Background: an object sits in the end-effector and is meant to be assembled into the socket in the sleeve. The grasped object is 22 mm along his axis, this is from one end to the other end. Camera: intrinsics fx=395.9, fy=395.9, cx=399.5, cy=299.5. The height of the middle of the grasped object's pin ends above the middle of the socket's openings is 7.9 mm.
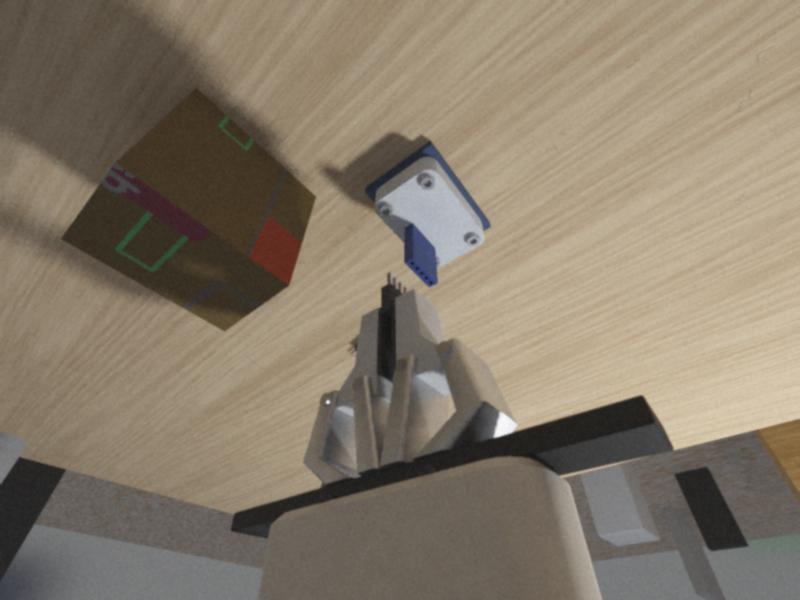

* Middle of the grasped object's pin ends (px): [399, 282]
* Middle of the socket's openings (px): [421, 273]
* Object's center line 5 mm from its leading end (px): [399, 291]
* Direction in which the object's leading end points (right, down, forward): [-0.03, -0.72, 0.69]
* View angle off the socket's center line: 42.2°
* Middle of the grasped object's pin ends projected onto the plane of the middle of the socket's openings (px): [399, 270]
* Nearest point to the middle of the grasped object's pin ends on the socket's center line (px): [421, 286]

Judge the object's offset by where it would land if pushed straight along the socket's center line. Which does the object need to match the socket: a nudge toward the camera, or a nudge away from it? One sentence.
It needs a nudge away from the camera.
